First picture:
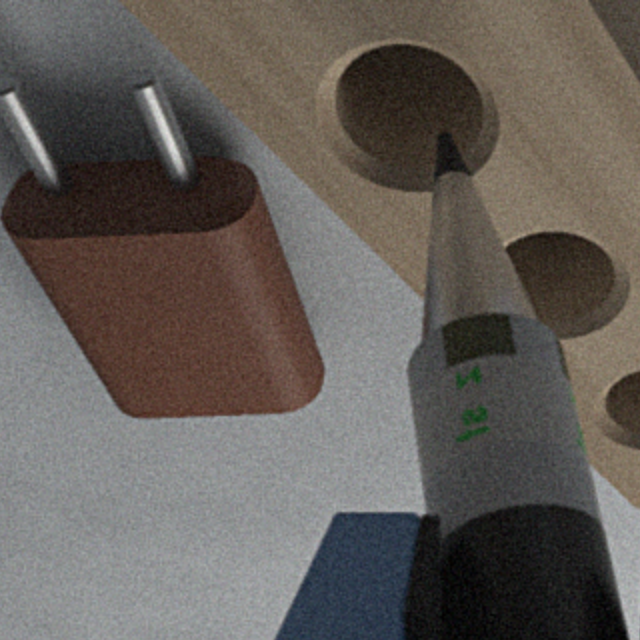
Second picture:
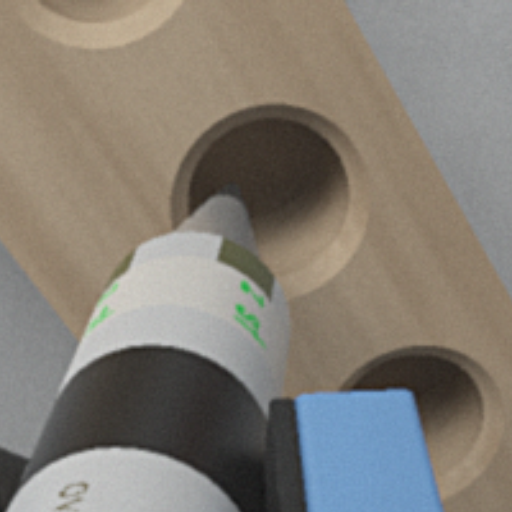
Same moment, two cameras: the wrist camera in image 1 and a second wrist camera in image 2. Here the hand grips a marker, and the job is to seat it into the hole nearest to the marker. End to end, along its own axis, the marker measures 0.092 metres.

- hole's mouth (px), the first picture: (408, 121)
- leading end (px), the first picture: (444, 137)
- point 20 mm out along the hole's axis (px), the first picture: (395, 246)
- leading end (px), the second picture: (232, 191)
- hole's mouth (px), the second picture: (270, 206)
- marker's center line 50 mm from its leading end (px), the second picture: (170, 409)
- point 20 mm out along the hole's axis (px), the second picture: (292, 280)
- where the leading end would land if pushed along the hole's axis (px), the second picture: (231, 190)
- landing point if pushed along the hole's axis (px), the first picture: (444, 135)
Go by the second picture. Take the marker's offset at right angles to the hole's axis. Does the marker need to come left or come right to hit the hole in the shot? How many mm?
Right, 3.3 mm
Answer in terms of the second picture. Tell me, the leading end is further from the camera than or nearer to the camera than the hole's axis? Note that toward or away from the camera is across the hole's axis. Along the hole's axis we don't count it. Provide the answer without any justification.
nearer
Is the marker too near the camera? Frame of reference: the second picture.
Yes
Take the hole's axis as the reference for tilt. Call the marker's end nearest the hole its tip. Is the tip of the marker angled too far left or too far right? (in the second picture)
Too far right
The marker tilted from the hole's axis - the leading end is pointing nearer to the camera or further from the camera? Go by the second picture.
further
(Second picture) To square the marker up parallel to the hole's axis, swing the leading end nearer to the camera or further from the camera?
nearer
